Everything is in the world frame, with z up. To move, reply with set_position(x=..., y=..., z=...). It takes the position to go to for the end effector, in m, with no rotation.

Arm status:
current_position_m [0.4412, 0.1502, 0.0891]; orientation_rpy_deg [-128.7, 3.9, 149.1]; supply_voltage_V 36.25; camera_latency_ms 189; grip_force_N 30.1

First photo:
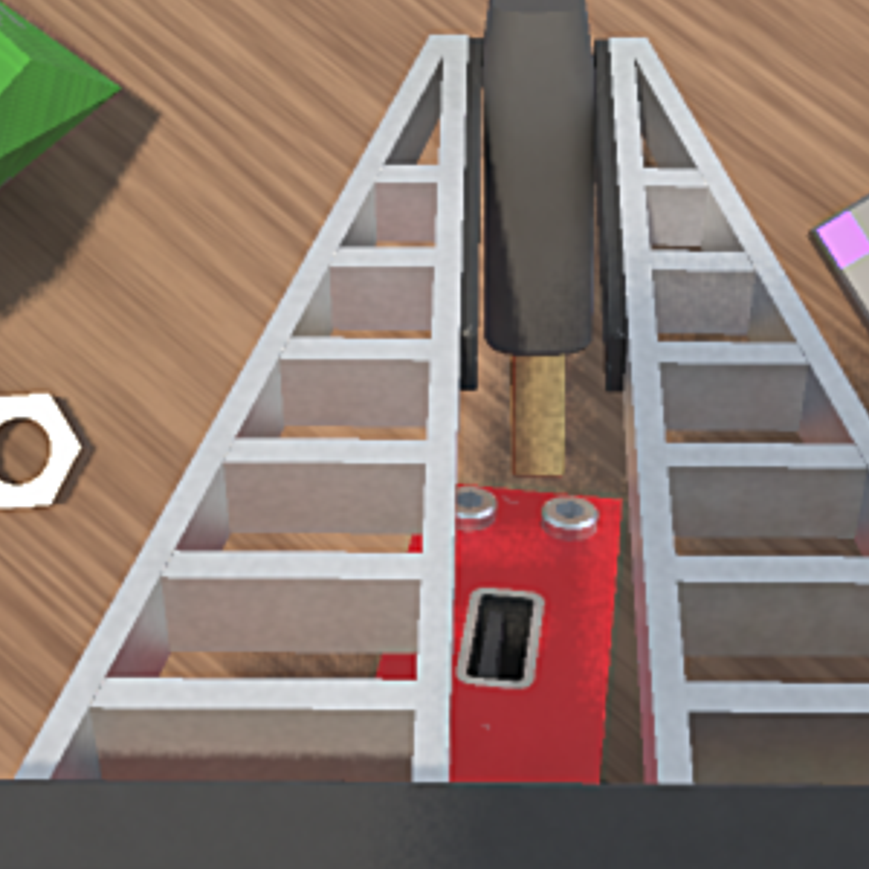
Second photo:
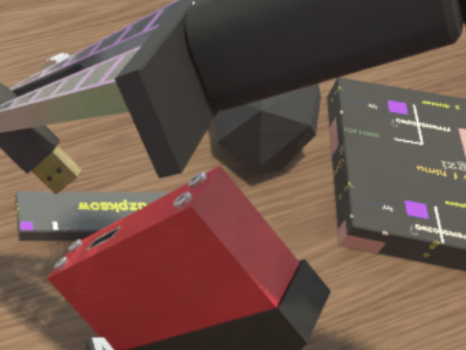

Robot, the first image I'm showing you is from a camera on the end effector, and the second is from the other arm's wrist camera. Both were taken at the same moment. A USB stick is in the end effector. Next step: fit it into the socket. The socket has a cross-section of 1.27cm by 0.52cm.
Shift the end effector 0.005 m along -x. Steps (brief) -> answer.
Now at [0.4412, 0.1502, 0.0891]
Move by [-0.0050, 0.0000, 0.0000]
x: 0.4412 - 0.0050 = 0.4362
y: 0.1502 + 0.0000 = 0.1502
z: 0.0891 + 0.0000 = 0.0891
Answer: set_position(x=0.4362, y=0.1502, z=0.0891)
